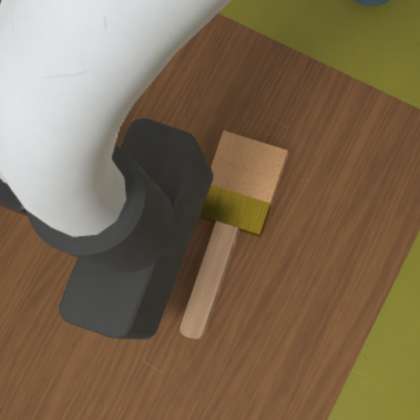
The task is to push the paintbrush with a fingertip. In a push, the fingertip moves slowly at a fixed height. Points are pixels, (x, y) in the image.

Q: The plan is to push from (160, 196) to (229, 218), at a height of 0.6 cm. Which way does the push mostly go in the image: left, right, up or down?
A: right

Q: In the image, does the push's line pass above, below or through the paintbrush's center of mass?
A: Through it

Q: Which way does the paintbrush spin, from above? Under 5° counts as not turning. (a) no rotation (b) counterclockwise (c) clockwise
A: a
